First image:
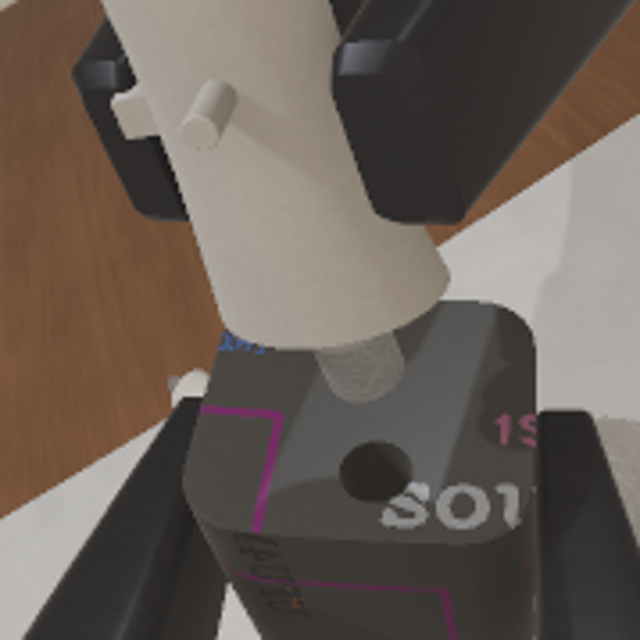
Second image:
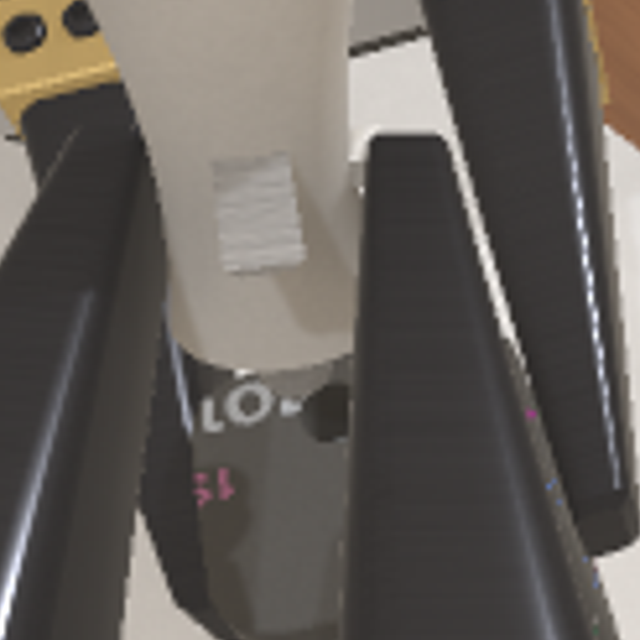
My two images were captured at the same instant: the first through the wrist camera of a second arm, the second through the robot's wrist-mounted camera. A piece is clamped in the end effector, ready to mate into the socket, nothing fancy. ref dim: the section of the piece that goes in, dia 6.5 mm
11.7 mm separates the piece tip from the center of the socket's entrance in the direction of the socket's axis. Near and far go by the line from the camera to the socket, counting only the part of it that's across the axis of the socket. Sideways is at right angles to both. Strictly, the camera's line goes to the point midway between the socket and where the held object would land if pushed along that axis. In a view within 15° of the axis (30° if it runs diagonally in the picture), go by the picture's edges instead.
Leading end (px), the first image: x=367, y=374
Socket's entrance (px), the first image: x=375, y=471
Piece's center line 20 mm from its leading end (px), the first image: x=285, y=183
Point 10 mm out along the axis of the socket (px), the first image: x=361, y=406
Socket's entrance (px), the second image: x=333, y=412
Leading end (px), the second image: x=294, y=368
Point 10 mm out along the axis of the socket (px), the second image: x=302, y=357
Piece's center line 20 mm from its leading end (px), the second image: x=267, y=235
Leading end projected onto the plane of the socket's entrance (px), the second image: x=332, y=432
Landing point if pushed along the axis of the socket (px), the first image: x=383, y=452

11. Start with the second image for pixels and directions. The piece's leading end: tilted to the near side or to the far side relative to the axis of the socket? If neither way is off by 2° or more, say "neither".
Far side

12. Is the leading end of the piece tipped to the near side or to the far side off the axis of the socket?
Far side

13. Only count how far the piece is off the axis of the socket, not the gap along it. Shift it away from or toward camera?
Away

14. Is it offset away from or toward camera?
Toward

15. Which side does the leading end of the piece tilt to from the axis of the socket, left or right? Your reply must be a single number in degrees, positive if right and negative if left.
-9

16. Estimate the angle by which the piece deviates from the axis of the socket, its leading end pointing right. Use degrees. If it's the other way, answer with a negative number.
-9

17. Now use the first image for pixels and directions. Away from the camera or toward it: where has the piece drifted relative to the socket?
Away from it

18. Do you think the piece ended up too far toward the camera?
No

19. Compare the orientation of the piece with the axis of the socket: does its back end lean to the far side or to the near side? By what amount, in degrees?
6° to the far side

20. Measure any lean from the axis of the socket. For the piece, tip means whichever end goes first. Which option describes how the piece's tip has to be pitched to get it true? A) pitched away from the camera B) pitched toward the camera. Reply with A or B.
A
